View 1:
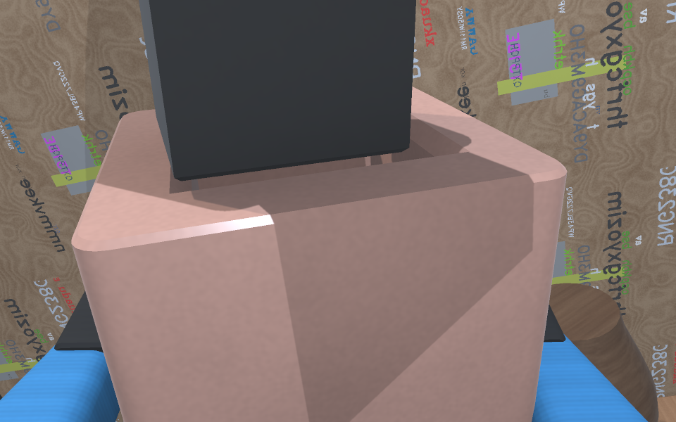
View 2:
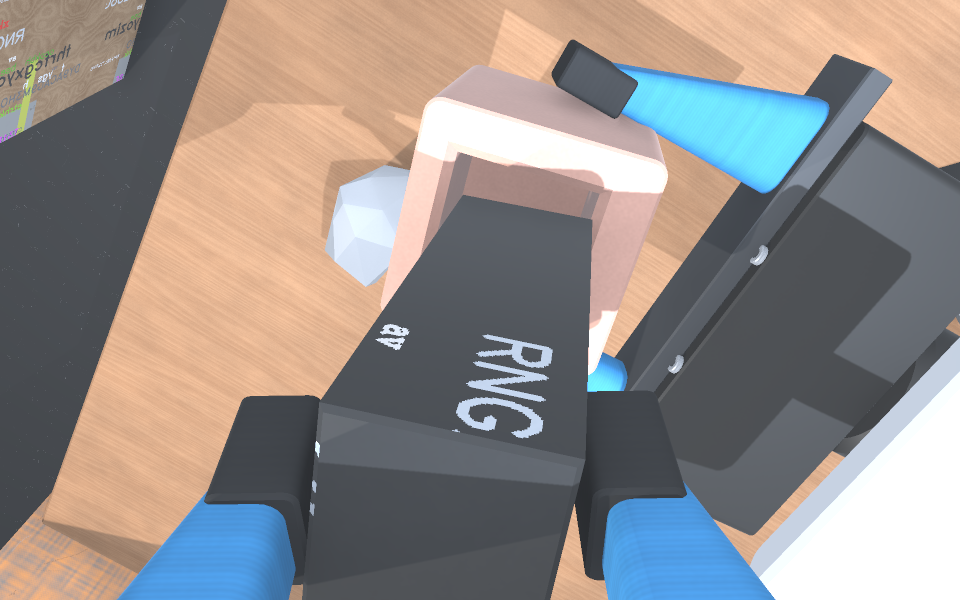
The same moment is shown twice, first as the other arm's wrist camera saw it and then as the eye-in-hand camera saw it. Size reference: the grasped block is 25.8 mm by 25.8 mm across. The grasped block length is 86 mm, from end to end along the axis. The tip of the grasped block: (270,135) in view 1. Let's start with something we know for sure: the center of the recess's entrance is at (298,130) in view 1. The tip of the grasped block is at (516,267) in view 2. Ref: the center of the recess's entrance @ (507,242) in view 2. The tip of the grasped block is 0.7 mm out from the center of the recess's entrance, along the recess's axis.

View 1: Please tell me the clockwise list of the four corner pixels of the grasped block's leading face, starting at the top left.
(162,122), (328,106), (401,152), (181,181)
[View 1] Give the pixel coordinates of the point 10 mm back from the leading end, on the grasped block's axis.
(265,54)
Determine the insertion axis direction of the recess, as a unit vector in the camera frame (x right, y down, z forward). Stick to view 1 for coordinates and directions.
[0.05, 0.91, 0.42]
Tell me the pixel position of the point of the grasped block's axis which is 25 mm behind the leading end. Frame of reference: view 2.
(501,313)
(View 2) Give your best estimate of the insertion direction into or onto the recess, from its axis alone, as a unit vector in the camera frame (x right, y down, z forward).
[0.15, -0.40, 0.90]
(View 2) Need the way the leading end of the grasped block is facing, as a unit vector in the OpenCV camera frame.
[0.14, -0.36, 0.92]
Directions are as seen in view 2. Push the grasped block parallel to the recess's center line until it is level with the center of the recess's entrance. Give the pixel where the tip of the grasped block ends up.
(516,265)
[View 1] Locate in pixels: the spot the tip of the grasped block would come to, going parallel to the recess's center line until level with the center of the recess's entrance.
(270,141)
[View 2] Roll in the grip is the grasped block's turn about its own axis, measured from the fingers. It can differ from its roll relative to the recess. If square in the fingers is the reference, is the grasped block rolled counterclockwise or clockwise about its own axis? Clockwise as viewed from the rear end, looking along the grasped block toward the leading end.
clockwise
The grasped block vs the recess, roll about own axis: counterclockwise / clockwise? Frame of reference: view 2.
counterclockwise
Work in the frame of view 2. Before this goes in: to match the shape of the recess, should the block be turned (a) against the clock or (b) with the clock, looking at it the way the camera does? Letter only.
b
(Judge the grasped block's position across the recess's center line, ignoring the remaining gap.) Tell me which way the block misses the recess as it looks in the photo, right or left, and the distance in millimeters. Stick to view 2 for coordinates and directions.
Right, 3.2 millimeters
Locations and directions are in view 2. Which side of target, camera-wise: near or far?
Far.
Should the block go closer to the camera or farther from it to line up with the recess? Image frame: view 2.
Closer
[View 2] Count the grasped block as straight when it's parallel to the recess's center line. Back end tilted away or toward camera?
toward
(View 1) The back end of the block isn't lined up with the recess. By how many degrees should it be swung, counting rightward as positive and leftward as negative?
-2°
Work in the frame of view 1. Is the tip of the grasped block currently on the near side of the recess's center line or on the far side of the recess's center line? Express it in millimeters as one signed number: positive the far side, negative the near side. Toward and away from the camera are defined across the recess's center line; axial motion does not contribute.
-3.7
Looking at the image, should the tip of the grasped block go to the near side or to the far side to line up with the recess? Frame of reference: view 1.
far side
